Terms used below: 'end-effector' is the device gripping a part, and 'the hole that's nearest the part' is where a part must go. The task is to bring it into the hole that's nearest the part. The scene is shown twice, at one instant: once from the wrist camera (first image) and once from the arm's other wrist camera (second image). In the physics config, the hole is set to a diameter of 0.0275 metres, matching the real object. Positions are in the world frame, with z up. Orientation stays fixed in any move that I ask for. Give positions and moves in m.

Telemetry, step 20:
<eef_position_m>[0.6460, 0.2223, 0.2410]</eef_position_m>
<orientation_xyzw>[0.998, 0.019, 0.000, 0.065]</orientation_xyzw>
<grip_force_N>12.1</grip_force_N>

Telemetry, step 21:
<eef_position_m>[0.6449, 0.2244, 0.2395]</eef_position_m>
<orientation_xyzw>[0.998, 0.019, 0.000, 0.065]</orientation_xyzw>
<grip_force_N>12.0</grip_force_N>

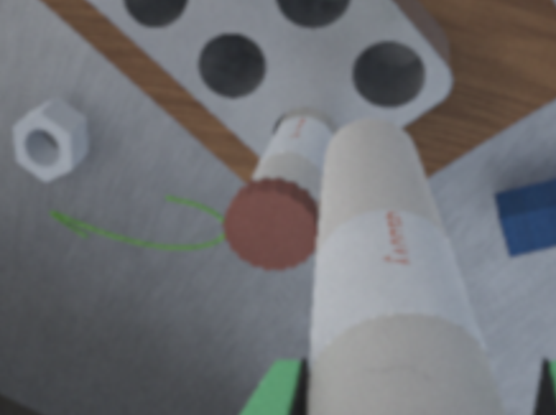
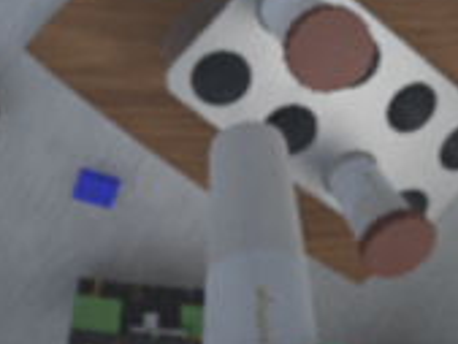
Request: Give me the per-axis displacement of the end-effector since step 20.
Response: [-0.0011, 0.0021, -0.0015]
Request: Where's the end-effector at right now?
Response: [0.6449, 0.2244, 0.2395]
